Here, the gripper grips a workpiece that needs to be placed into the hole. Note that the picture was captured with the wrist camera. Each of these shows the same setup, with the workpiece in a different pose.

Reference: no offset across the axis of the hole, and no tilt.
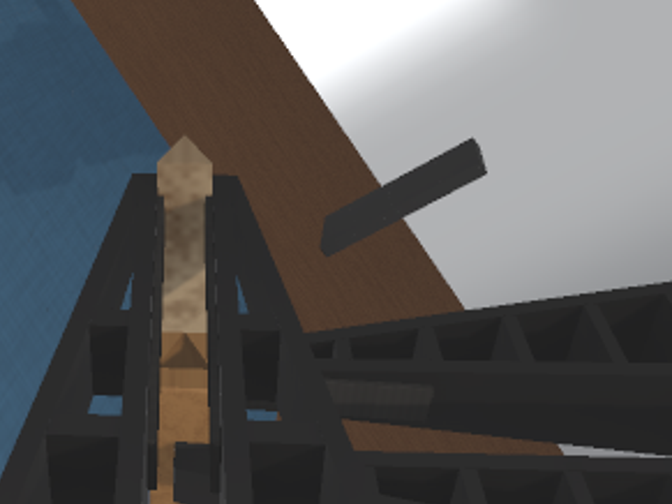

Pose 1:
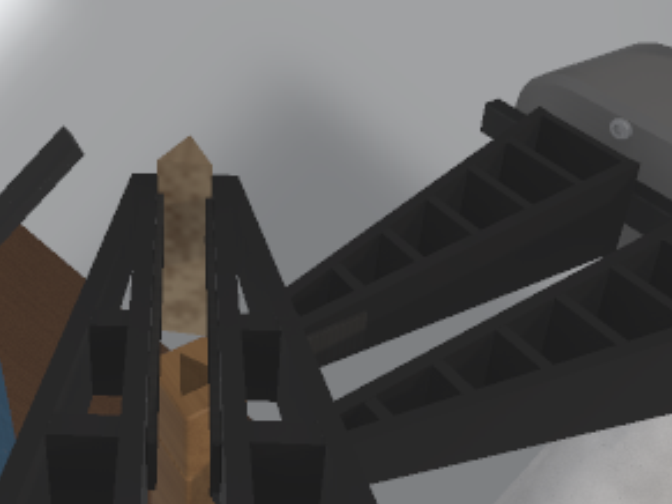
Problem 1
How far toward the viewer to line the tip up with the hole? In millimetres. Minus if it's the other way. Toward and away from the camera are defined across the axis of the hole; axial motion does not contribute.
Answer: 1

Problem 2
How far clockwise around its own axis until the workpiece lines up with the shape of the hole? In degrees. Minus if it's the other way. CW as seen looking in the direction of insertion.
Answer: -38

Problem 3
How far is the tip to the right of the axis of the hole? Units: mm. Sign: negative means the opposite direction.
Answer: -1
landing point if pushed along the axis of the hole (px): (187, 371)

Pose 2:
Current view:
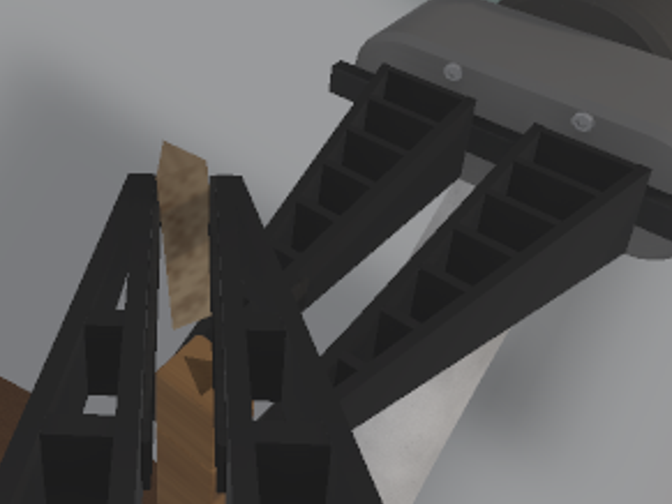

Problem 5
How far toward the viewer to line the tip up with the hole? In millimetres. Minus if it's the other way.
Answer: -3

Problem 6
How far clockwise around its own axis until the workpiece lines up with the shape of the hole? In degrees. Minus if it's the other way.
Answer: -26

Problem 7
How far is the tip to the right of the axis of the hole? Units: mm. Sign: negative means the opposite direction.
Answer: -3
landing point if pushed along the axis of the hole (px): (188, 384)

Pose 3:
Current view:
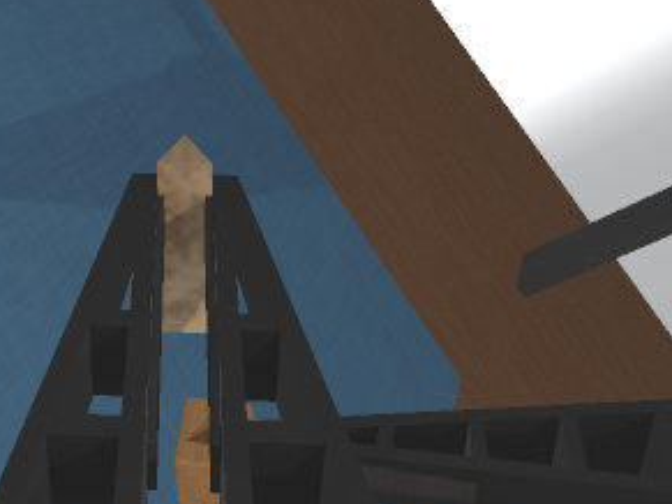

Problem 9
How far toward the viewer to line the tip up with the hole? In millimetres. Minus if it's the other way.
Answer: 0

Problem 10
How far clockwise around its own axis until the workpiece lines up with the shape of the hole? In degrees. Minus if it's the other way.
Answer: 10

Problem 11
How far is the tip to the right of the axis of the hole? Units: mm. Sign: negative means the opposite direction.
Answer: -3
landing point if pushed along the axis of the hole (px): (196, 432)
